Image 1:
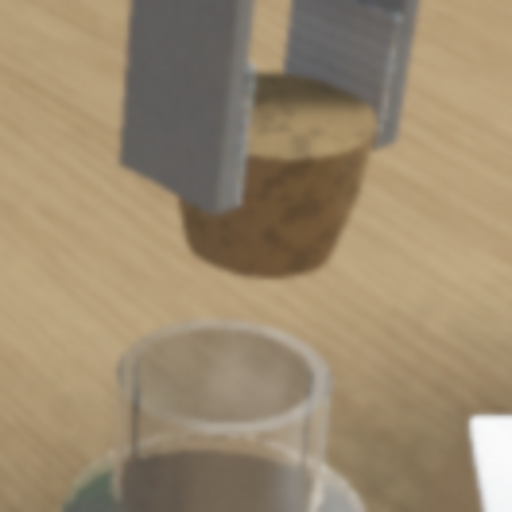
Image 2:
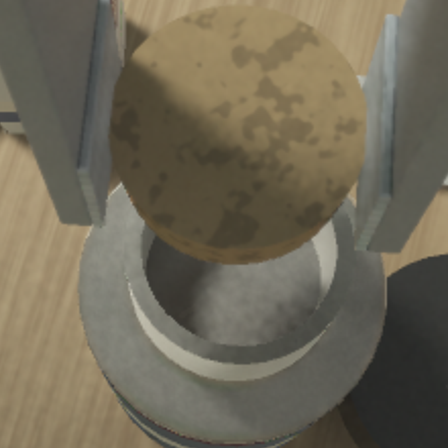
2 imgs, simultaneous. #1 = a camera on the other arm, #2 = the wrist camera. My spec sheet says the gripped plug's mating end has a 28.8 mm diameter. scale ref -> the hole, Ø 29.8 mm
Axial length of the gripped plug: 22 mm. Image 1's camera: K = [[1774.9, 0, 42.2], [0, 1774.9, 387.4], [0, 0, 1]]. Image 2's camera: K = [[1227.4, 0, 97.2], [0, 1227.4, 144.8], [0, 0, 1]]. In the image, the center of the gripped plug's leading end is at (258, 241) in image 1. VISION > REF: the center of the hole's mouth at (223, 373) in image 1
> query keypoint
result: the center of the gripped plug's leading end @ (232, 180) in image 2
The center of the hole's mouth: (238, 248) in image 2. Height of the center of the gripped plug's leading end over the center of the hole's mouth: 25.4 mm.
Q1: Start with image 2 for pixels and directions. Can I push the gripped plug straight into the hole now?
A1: Not yet. Swing the gripped plug's top 2° down in the image, pivoting on its leading end. Move the gripped plug 2 mm right and 4 mm down in the image. Then push it straight in.
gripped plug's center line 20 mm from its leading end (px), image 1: (273, 125)
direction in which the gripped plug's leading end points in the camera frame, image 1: [-0.04, 0.83, 0.55]
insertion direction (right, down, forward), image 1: [0.00, 0.84, 0.54]
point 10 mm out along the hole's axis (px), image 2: (241, 233)
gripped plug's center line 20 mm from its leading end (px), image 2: (236, 128)
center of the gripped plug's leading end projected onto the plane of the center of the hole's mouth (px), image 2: (226, 223)
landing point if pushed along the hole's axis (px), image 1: (249, 378)
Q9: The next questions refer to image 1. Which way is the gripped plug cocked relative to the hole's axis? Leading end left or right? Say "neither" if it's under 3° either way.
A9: neither
